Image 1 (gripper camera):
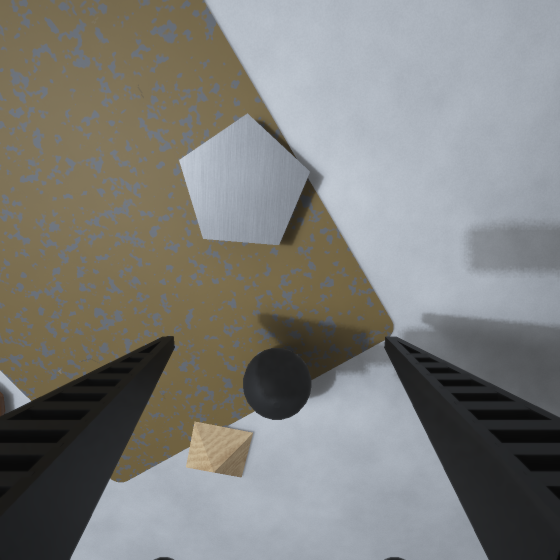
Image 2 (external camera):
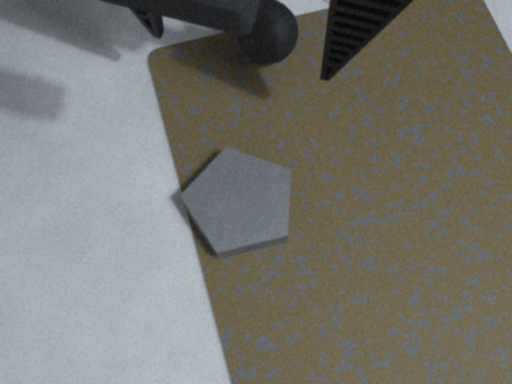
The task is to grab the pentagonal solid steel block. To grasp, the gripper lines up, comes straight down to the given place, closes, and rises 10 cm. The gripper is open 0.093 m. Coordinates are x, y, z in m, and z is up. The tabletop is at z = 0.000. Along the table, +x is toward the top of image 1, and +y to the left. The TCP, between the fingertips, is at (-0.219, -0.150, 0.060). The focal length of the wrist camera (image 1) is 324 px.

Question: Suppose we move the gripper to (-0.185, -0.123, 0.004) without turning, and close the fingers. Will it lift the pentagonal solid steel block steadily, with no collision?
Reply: No
